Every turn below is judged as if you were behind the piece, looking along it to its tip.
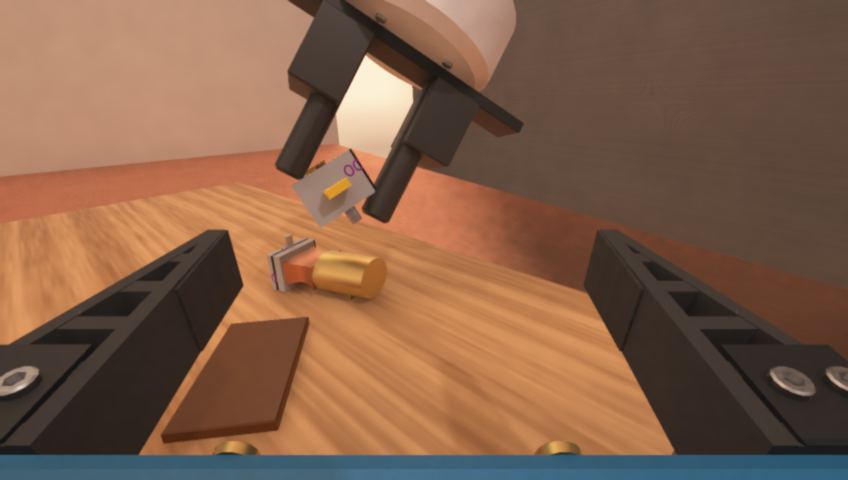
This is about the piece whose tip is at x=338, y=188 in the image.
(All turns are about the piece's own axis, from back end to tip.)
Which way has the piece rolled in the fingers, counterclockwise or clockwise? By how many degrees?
30° counterclockwise
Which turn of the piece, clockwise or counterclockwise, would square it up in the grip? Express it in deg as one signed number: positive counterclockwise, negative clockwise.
-30
